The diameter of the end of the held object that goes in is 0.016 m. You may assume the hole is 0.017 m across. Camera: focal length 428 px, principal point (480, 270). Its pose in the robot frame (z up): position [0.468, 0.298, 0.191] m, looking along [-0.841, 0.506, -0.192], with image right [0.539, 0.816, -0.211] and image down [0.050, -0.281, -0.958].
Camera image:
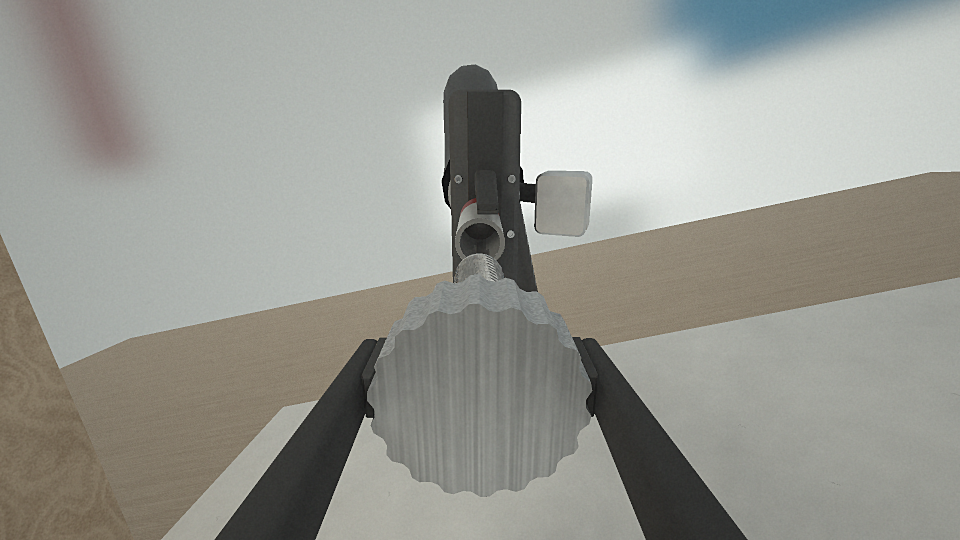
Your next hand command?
It's lined up and straight, so push it straight in.

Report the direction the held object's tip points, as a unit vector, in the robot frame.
[-0.82, 0.56, 0.11]
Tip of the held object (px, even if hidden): (479, 275)
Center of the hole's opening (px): (479, 242)
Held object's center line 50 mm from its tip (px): (479, 350)
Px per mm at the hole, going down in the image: 2.3
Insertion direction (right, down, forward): [0.00, -0.31, 0.95]
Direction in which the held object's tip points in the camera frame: [0.00, -0.31, 0.95]

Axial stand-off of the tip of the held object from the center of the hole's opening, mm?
Hard to tell from nearly end-on: probably 32 to 52 mm. A side view would help.
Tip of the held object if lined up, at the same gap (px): (480, 275)
